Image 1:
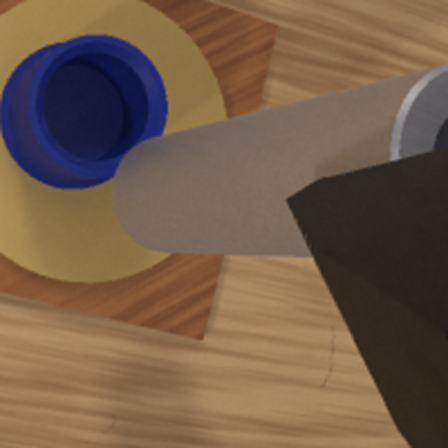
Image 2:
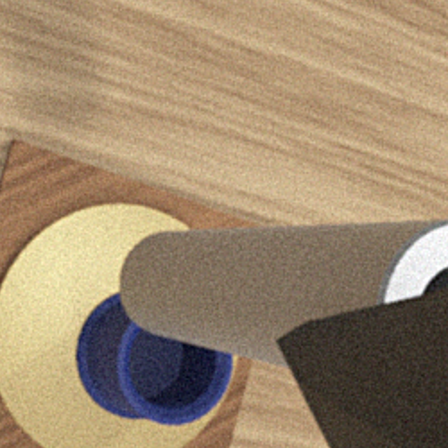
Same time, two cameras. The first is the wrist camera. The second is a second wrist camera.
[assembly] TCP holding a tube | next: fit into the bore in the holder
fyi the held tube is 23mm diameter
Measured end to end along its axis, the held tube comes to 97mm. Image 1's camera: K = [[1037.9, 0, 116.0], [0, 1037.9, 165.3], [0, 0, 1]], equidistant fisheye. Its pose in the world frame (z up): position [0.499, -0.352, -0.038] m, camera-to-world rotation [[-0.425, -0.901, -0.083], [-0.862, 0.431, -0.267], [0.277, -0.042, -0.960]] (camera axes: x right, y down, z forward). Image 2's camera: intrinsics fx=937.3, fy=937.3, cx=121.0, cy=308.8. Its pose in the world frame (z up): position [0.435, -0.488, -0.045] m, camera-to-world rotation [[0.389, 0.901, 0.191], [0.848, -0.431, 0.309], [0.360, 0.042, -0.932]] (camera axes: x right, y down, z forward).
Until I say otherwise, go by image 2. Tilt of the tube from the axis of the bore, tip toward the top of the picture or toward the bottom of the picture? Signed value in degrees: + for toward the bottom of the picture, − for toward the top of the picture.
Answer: -2
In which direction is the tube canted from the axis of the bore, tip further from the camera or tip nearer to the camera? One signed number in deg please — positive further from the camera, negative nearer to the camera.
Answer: 2
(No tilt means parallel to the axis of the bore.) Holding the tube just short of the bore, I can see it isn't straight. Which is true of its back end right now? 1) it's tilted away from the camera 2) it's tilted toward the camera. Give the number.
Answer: 2
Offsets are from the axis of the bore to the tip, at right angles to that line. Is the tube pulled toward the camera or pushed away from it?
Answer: pulled
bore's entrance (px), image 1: [99, 105]
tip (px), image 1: [166, 194]
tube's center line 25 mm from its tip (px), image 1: [218, 188]
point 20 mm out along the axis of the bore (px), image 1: [126, 95]
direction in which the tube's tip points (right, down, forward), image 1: [-0.32, 0.06, 0.95]
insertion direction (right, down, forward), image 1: [-0.28, 0.04, 0.96]
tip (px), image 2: [168, 283]
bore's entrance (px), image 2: [176, 362]
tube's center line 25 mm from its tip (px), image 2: [215, 288]
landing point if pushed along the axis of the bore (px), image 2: [141, 282]
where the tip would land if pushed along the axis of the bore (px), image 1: [143, 195]
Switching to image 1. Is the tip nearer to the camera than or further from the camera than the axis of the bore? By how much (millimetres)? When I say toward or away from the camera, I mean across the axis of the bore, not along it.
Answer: 5.6 mm further
